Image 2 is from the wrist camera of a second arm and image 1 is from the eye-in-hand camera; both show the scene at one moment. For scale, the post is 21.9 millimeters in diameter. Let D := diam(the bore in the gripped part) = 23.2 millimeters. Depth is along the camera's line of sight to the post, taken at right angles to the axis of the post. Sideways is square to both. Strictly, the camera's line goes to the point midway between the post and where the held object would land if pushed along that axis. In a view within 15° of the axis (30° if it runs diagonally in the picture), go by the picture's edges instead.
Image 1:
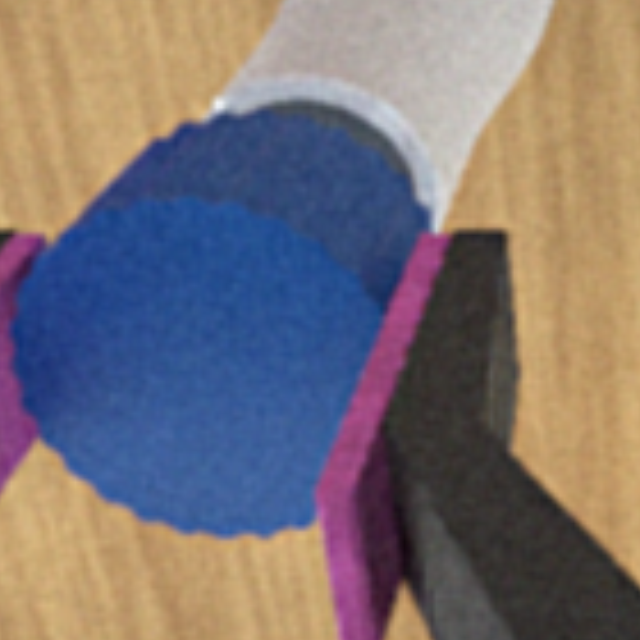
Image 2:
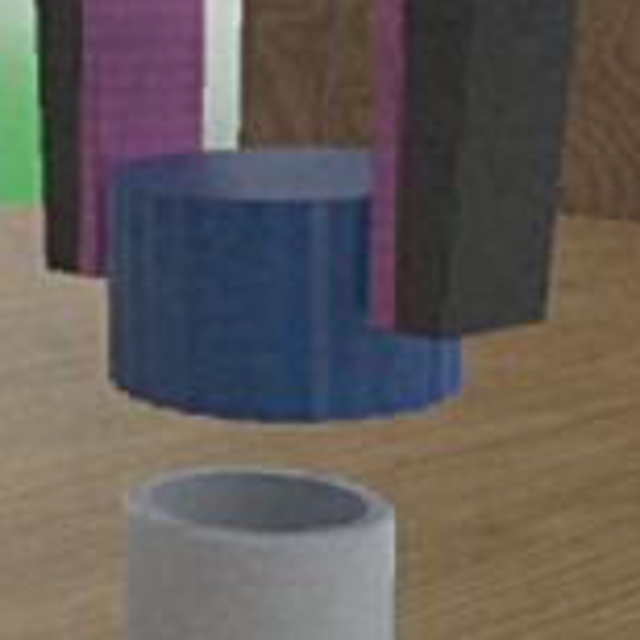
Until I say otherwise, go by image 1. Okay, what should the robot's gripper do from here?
Swing the gripped part's tail end 2° to the right and 2° away from the viewer, pivoting on its leading end. Move the gripped part 2.0 mm toward the viewer. Then slide it straight on.
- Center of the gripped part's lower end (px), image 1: (276, 272)
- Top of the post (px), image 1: (313, 195)
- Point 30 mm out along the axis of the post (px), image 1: (205, 388)
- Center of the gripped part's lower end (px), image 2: (282, 376)
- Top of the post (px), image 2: (257, 500)
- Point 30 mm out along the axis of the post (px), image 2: (265, 135)
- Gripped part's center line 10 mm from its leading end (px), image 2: (281, 256)
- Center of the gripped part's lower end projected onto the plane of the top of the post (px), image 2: (279, 498)
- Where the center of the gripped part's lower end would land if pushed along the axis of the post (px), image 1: (308, 214)
